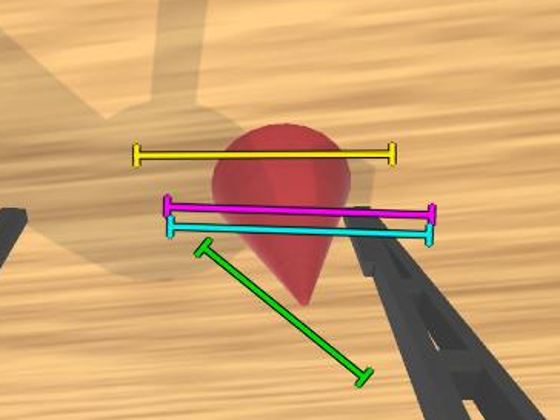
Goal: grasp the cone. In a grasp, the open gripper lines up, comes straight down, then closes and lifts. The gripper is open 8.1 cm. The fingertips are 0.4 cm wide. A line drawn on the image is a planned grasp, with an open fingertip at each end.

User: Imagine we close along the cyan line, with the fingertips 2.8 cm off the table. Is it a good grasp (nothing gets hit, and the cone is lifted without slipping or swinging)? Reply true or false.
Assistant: true
